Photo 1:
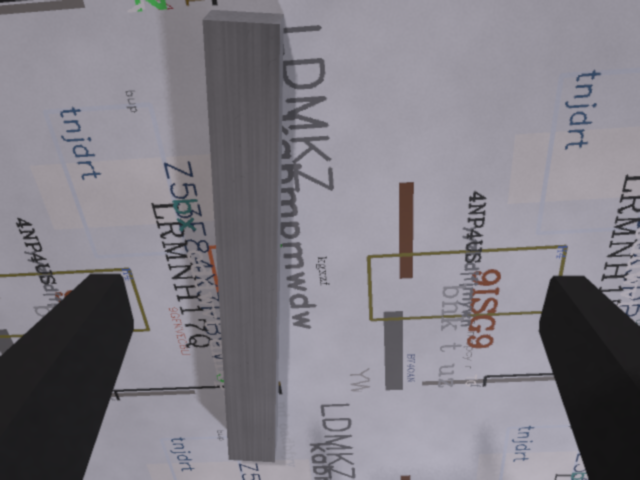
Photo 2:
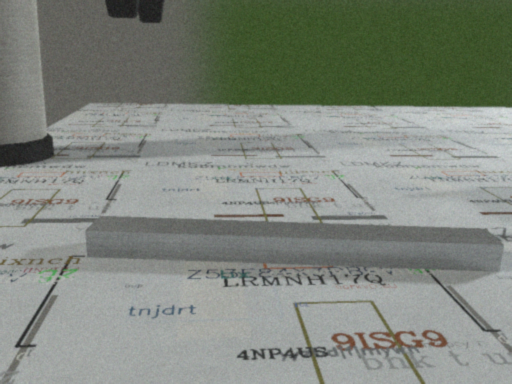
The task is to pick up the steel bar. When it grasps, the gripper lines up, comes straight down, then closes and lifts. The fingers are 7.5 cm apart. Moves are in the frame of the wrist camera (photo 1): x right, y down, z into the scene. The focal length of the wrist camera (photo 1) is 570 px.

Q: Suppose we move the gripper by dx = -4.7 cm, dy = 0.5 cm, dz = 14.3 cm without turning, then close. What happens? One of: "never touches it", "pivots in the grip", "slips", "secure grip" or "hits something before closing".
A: secure grip

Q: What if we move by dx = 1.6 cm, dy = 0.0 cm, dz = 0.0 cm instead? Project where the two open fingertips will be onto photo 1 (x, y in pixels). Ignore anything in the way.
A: [215, 298] and [632, 301]
